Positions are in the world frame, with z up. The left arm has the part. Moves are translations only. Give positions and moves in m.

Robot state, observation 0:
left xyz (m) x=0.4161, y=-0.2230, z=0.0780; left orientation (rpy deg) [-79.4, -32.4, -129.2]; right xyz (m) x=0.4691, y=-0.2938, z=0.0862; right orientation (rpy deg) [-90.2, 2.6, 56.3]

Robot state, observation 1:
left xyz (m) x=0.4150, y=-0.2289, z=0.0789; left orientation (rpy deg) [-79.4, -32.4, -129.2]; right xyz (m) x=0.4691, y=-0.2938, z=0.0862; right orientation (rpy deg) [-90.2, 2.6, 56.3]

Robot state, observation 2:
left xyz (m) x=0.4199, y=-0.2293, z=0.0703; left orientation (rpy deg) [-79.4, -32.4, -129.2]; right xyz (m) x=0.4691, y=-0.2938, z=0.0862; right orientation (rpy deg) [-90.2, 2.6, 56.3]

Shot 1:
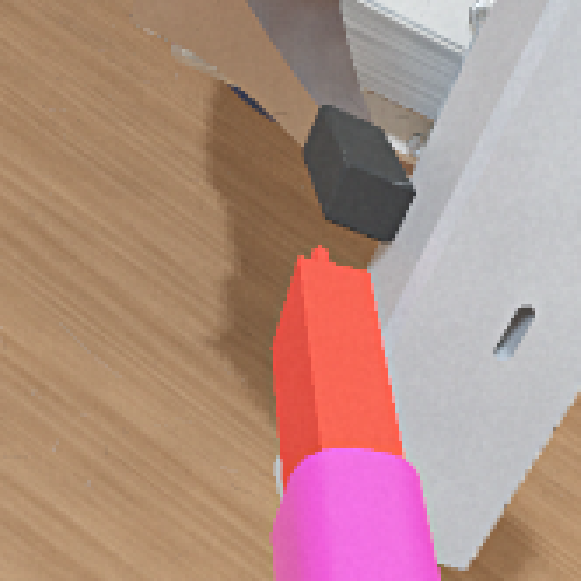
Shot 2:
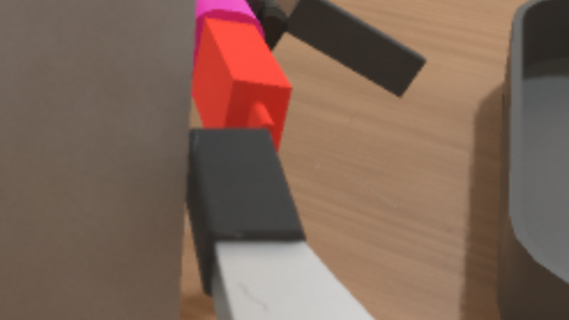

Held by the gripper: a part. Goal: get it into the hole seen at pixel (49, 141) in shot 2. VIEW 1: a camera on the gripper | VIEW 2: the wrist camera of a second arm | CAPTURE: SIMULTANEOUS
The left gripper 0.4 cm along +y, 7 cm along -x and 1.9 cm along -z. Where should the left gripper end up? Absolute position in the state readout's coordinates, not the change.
x=0.3499, y=-0.2253, z=0.0513
